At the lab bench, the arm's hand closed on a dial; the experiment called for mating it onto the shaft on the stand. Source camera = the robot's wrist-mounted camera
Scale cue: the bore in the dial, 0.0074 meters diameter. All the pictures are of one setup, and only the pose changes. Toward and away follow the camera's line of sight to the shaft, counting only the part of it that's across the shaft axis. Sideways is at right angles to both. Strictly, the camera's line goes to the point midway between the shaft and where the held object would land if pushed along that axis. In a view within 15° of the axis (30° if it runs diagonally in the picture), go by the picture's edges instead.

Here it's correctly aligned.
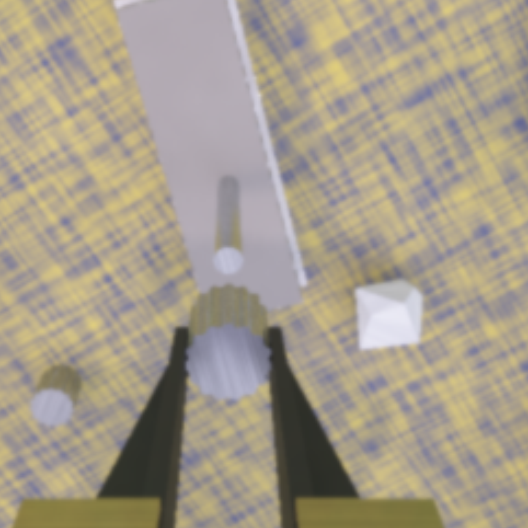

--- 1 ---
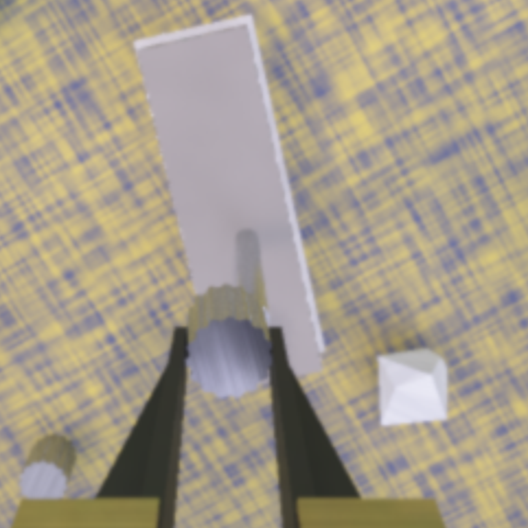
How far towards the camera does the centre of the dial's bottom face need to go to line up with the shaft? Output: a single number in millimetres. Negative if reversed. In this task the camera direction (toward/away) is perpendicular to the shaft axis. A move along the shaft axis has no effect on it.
-5
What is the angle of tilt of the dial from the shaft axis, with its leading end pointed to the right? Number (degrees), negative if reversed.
-3
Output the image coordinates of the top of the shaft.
x=253, y=318
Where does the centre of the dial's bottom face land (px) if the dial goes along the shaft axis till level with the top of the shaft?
x=225, y=297
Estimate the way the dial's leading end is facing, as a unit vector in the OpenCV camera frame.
[-0.05, -0.14, 0.99]
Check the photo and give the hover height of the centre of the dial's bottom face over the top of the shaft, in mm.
11

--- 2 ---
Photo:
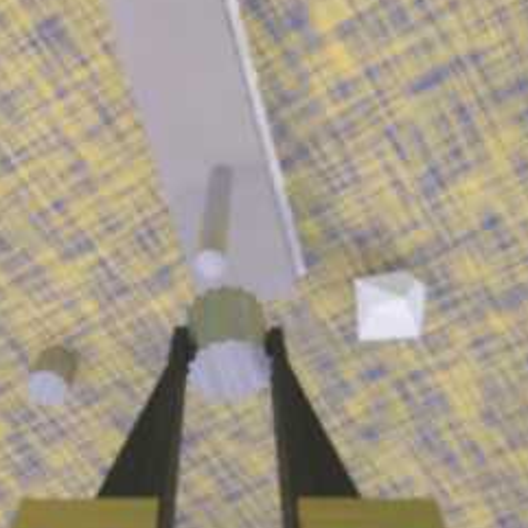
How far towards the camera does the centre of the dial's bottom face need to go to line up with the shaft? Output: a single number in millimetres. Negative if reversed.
1
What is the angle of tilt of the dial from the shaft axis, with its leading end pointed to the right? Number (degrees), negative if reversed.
-8
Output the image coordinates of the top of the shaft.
x=210, y=263
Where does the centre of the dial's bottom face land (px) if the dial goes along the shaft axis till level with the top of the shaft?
x=228, y=268
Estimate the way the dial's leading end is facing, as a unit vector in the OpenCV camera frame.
[-0.08, -0.42, 0.90]
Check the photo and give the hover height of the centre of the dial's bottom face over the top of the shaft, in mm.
18

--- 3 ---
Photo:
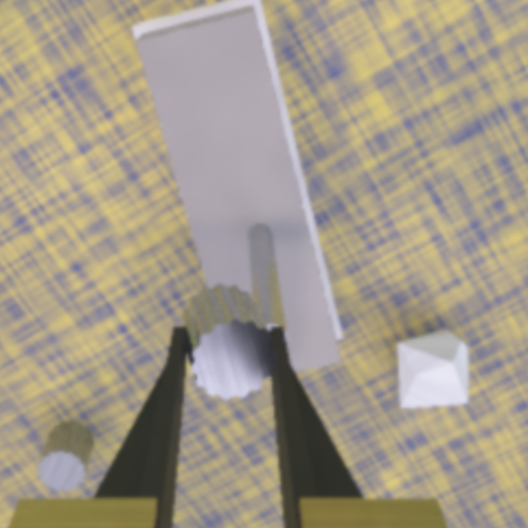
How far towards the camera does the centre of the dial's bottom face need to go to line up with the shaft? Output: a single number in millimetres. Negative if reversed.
-6
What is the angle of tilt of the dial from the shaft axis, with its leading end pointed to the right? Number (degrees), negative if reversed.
-12
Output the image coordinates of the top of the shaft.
x=271, y=338
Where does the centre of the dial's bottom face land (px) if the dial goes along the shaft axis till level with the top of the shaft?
x=220, y=314
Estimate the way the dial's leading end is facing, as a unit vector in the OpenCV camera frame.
[-0.20, -0.19, 0.96]
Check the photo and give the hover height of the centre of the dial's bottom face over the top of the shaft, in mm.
2

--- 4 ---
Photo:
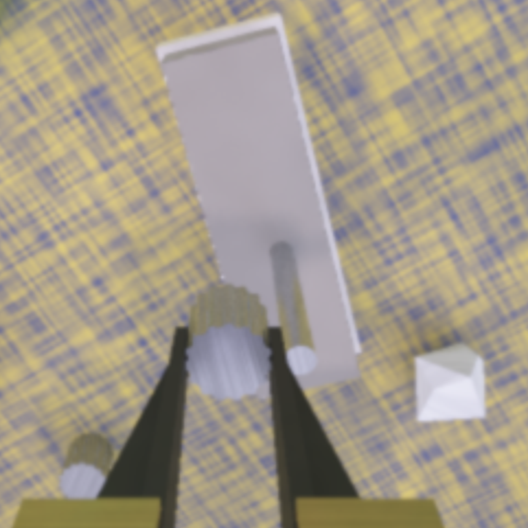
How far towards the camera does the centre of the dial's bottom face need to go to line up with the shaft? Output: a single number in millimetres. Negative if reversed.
-14
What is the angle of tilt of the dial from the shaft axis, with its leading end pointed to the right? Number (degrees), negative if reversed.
0
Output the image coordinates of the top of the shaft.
x=300, y=360
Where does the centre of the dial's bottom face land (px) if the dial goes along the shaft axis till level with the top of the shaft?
x=228, y=310
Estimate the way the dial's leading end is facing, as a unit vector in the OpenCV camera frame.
[0.00, -0.24, 0.97]
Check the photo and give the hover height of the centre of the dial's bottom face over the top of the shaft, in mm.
3

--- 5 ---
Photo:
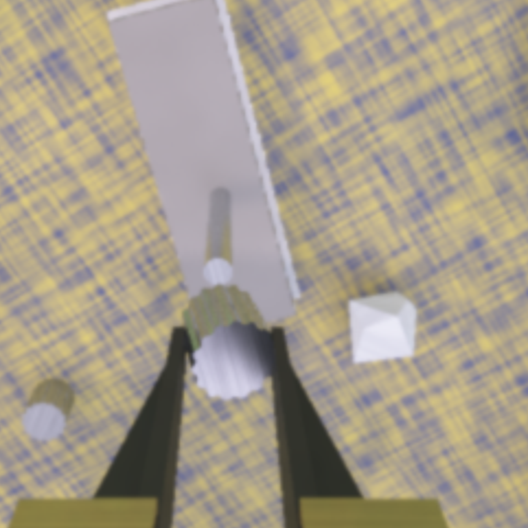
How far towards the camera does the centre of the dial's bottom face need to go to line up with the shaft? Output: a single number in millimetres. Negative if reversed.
-2
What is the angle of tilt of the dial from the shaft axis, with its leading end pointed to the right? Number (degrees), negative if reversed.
-13
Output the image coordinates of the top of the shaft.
x=218, y=271
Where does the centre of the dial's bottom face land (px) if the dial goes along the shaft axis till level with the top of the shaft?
x=220, y=264
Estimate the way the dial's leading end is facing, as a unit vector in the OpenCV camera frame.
[-0.22, -0.21, 0.95]
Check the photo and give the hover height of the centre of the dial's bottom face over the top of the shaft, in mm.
25

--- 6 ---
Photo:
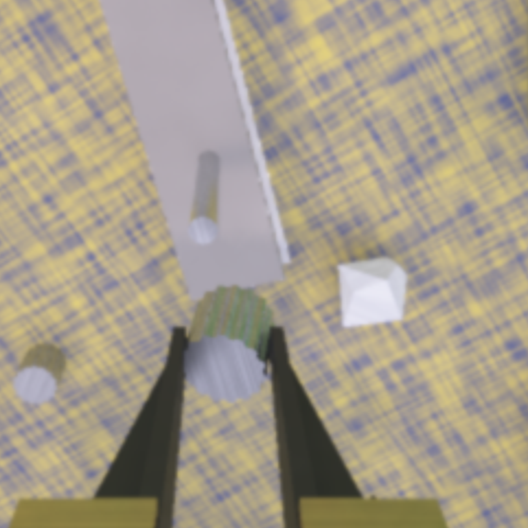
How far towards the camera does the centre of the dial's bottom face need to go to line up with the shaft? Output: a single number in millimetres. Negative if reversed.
6
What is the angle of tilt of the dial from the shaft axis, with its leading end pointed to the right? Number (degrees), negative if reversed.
10
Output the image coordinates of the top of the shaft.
x=203, y=230
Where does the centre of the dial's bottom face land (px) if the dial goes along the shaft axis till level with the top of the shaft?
x=234, y=255
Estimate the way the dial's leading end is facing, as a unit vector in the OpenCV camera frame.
[0.18, -0.38, 0.91]
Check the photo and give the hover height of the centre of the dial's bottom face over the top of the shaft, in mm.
26

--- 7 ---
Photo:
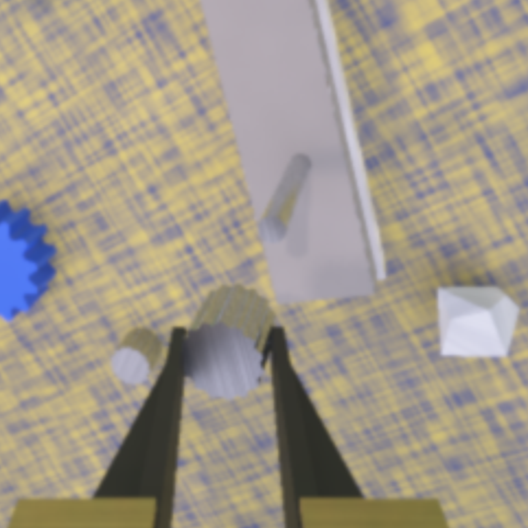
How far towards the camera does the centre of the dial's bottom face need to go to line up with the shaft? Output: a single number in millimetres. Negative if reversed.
9
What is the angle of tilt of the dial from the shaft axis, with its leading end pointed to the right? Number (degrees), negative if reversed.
0
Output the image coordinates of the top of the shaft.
x=271, y=229
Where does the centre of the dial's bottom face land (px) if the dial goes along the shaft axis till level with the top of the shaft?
x=262, y=261
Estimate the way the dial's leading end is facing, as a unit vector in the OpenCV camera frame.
[0.24, -0.22, 0.94]
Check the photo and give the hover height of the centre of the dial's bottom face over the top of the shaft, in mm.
26
